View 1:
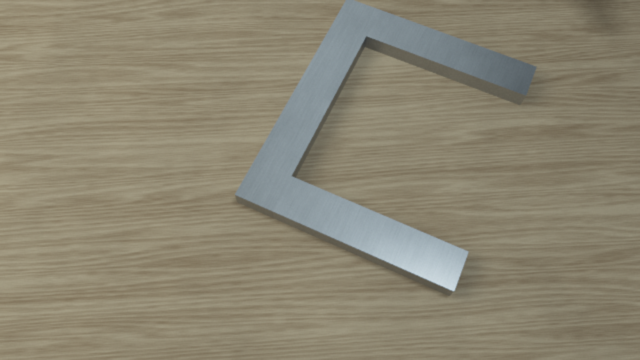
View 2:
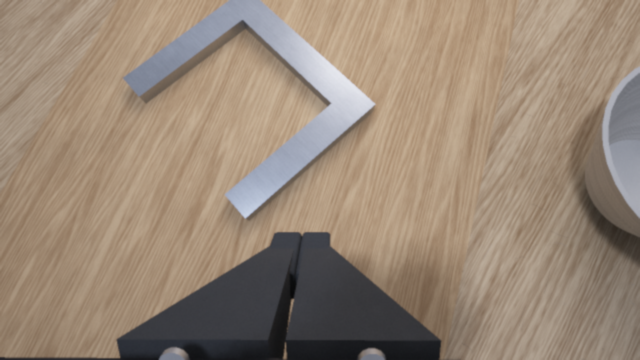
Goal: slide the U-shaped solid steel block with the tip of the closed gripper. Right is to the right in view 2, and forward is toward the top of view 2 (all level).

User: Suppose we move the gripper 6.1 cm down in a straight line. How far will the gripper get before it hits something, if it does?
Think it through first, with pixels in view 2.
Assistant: Path of the gripper's tip: (302, 243) to (311, 256)
Height above the table: 13.7 cm to 7.6 cm
Nothing is in the way.
Answer: All the way
